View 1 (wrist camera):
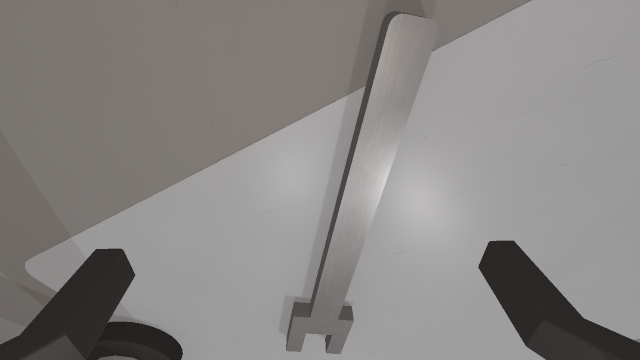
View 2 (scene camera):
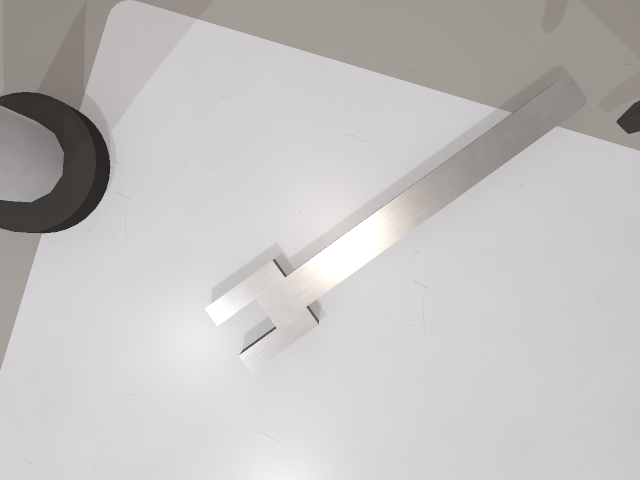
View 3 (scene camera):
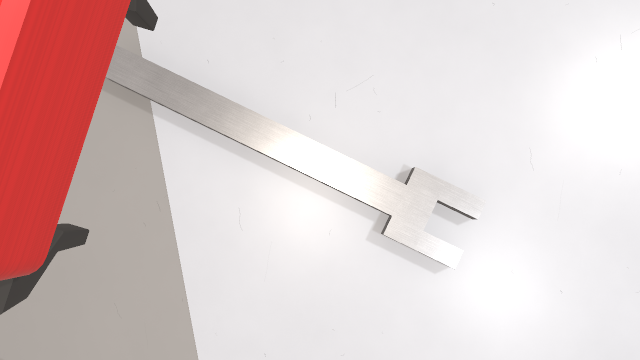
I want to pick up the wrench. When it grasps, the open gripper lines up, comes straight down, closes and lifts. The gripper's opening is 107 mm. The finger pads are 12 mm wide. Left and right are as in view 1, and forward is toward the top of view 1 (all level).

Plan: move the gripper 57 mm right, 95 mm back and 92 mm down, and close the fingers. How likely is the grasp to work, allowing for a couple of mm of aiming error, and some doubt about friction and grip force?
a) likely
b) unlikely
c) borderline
a

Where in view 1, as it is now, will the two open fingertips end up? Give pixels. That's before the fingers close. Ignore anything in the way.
(316, 252) and (461, 249)

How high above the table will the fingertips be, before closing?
7 mm

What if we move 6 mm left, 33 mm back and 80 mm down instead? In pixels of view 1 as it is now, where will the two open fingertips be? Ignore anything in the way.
(206, 195) and (390, 192)

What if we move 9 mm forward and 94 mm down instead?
(208, 116) and (405, 115)

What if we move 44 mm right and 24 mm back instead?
(283, 308) and (583, 299)

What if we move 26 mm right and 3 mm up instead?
(214, 267) and (569, 259)

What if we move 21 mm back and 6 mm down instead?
(159, 290) and (457, 283)

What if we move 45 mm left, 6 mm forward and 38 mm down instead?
(54, 179) and (329, 176)

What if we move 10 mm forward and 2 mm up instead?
(112, 243) and (497, 235)
